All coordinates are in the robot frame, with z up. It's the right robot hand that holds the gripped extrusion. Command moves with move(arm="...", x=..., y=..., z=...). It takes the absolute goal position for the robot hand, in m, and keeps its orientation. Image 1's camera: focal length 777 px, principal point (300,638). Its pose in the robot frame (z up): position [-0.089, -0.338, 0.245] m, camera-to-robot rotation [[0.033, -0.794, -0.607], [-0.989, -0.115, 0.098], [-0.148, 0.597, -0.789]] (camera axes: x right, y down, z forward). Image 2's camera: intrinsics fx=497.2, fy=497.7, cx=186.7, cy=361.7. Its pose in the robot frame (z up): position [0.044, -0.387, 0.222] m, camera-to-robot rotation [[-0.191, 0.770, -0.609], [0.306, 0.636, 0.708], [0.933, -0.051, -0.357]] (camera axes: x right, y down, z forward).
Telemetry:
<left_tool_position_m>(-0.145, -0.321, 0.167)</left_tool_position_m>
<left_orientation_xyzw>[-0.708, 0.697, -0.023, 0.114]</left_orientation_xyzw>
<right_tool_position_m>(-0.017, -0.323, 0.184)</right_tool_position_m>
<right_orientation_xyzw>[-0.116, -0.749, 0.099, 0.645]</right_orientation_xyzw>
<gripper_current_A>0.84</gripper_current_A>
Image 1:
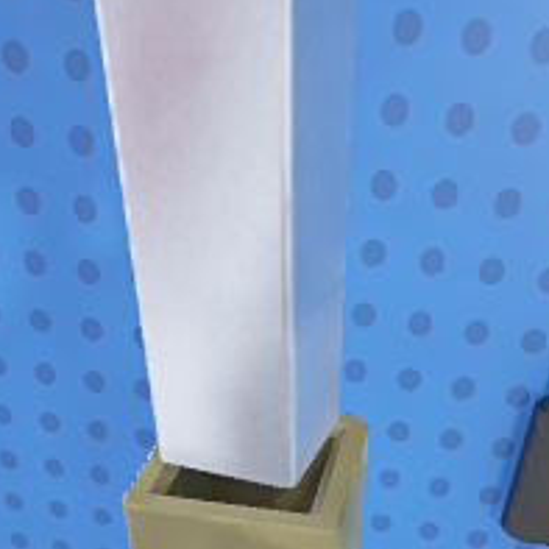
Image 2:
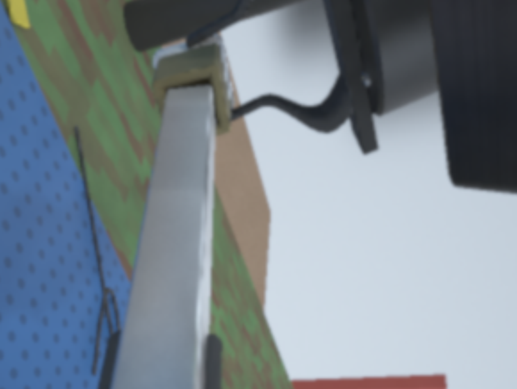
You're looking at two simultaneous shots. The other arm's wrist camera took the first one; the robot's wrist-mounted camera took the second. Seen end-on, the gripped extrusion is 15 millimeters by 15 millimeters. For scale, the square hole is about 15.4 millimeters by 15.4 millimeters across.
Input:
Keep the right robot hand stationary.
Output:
move(arm="right", x=-0.017, y=-0.323, z=0.184)
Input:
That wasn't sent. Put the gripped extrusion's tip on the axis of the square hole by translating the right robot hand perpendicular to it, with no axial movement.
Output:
move(arm="right", x=-0.017, y=-0.323, z=0.184)
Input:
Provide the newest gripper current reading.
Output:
0.84 A
